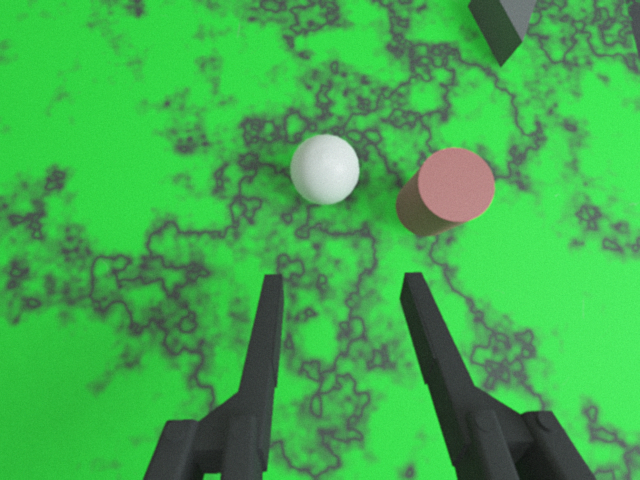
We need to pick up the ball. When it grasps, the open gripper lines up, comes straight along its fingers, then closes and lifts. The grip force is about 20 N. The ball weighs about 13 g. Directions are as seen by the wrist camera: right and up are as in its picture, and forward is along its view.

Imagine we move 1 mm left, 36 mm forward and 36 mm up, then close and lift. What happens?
A finger catches its edge, and pushes it aside.

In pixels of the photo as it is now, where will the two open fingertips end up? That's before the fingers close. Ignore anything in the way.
[289, 204] and [381, 203]

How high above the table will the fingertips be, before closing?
16 mm

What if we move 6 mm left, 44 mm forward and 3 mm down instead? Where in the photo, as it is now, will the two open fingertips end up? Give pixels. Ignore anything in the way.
[281, 281] and [369, 279]

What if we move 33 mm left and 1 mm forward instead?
[200, 287] and [318, 285]

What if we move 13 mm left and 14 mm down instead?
[249, 322] and [368, 320]
